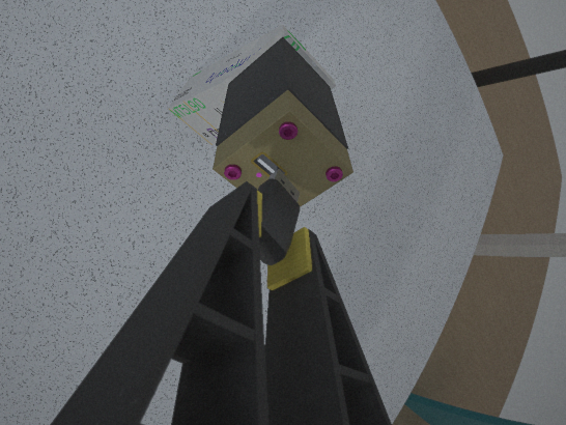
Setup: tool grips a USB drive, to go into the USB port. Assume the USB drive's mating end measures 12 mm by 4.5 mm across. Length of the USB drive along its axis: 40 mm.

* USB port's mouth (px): x=269, y=167
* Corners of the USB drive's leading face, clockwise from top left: x=269, y=175, x=279, y=168, x=300, y=192, x=290, y=199
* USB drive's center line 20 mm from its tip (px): x=275, y=209
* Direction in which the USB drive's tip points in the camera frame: [0.20, -0.26, 0.95]
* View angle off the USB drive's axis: 26 degrees
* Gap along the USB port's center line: 5.8 mm
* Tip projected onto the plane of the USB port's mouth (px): x=284, y=173
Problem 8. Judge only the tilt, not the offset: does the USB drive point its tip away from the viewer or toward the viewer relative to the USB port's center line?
Away
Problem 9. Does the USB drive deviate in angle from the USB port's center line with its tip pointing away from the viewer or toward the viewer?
Away
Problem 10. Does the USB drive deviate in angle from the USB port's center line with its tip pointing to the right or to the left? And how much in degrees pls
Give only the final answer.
11 degrees right
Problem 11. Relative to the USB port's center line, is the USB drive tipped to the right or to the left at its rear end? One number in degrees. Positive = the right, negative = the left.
-11
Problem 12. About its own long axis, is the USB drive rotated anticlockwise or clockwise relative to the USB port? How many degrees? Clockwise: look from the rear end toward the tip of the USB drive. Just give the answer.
0 degrees
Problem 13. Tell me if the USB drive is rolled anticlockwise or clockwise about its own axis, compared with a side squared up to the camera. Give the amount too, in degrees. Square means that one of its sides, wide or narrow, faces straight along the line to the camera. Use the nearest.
31 degrees clockwise
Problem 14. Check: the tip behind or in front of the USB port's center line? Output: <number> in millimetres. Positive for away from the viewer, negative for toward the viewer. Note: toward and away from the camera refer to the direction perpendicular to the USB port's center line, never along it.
3.4
